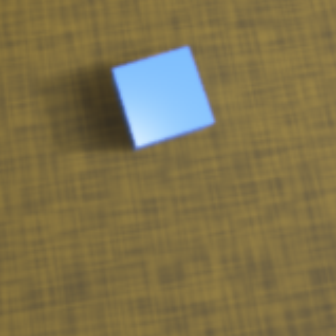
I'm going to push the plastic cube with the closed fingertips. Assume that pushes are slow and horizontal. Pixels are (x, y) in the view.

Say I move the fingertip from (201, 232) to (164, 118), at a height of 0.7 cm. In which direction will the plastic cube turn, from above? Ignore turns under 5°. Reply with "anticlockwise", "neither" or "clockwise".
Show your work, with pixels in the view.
In the view, it goes mostly up.
The center of mass is at (159, 100).
The push's line passes through the center of mass.
Pushing up, through the center of mass, slides it with almost no turn.
Answer: neither
